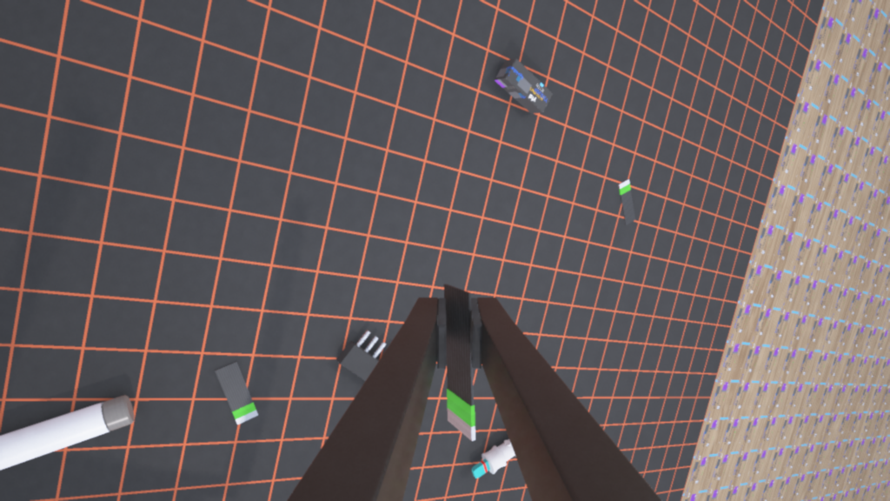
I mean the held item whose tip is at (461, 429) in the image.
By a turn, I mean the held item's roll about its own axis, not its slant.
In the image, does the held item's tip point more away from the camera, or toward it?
Away
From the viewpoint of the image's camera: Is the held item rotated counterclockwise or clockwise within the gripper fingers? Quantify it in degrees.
Counterclockwise, 29°
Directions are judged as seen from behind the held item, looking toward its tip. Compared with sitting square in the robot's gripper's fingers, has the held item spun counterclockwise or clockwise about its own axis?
Counterclockwise
